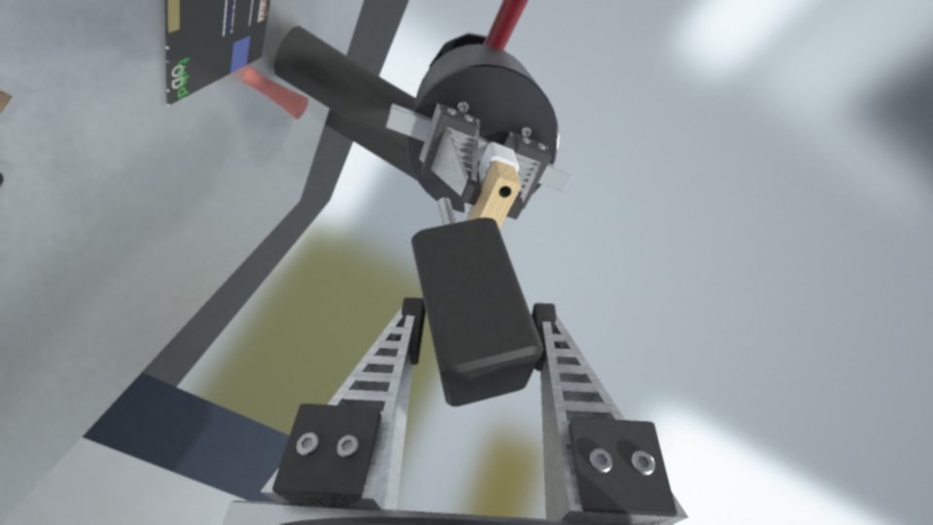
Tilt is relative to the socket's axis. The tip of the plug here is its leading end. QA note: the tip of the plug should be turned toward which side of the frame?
Right
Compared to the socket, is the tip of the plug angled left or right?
Left.
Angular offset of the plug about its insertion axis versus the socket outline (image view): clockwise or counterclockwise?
counterclockwise
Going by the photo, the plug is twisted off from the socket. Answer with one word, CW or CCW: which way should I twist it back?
CW
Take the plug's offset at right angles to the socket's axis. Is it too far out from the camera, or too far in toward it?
Too far in toward the camera, 5.6 mm.
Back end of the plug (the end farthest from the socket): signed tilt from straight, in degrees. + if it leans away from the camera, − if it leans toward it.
22°
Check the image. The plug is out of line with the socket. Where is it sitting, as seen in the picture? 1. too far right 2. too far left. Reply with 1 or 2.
2
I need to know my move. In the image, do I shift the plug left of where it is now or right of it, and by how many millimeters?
Right of it, 18.2 mm
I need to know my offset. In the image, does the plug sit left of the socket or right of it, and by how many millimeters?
Left of it, 18.2 mm
